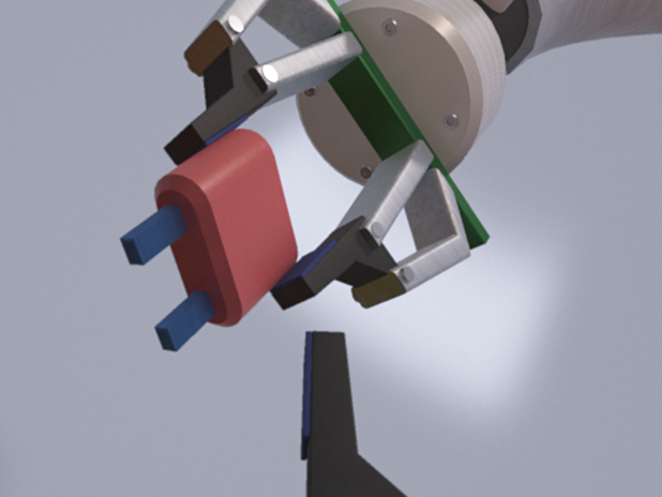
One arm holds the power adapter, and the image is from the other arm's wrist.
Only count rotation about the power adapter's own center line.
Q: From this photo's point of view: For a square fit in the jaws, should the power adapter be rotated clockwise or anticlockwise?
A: Anticlockwise
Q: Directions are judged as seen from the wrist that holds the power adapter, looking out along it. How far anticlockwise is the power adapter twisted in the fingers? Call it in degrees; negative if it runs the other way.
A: 26.3
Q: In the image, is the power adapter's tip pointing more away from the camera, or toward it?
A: Toward
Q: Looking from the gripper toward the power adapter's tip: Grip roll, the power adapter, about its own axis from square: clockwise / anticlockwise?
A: Anticlockwise
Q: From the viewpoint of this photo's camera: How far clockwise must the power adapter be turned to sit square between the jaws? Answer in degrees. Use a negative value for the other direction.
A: -26.3
